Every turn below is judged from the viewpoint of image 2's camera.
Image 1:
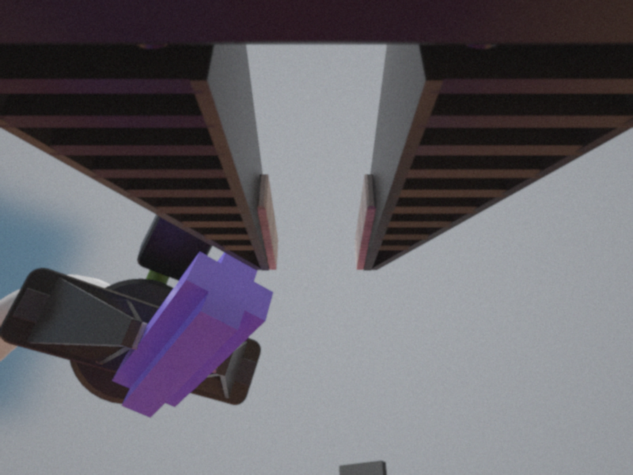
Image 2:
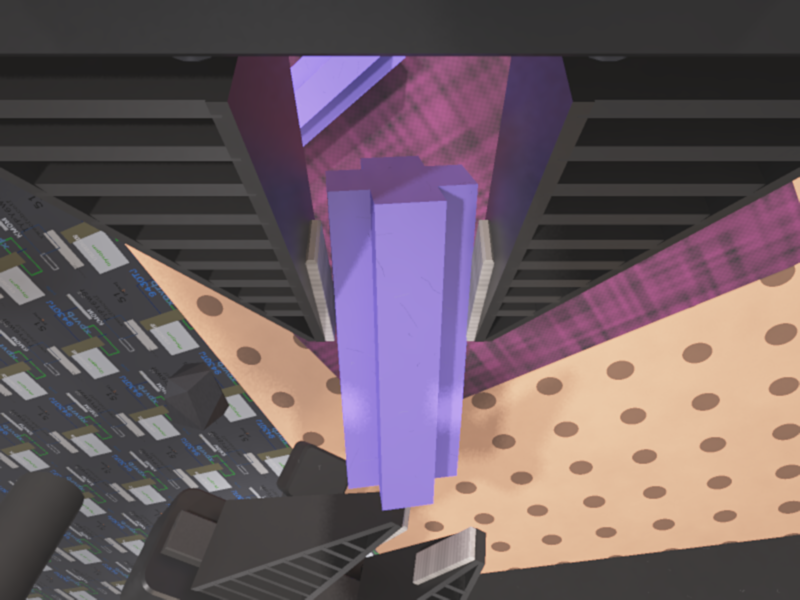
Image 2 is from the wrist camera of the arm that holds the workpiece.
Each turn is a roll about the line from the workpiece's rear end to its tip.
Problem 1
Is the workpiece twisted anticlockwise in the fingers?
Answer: Yes
